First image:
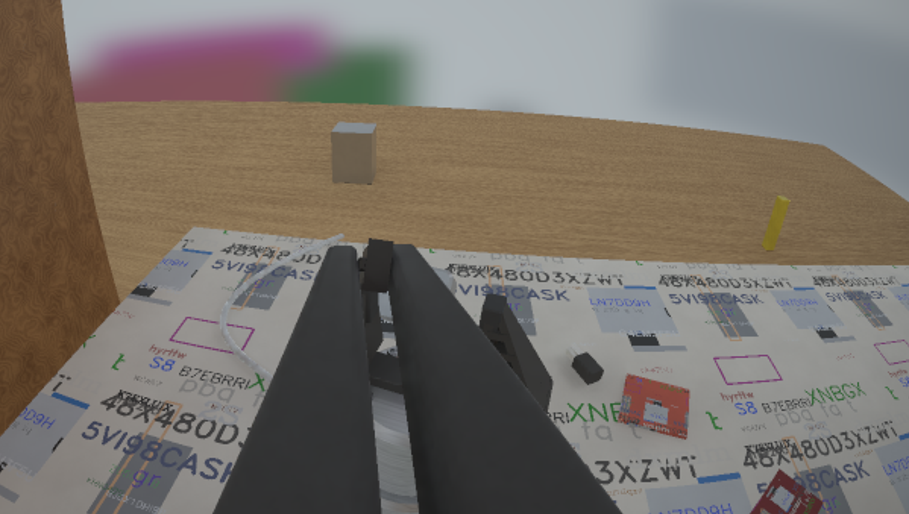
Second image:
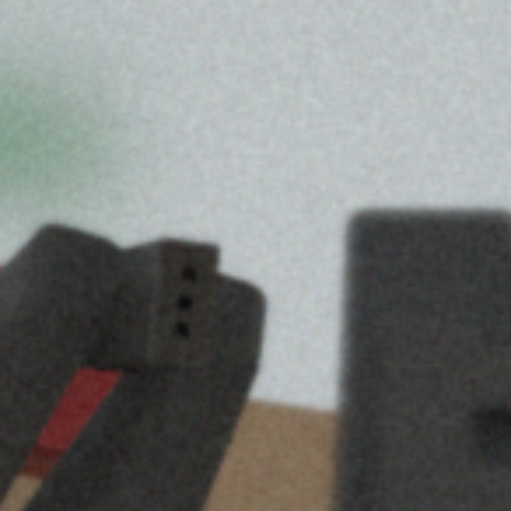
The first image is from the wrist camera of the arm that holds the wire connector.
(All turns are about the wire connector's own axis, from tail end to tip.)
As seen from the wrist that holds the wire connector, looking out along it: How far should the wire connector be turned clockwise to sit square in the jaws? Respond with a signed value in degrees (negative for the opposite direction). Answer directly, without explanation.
-9
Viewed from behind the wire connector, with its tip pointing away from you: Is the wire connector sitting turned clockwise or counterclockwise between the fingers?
clockwise
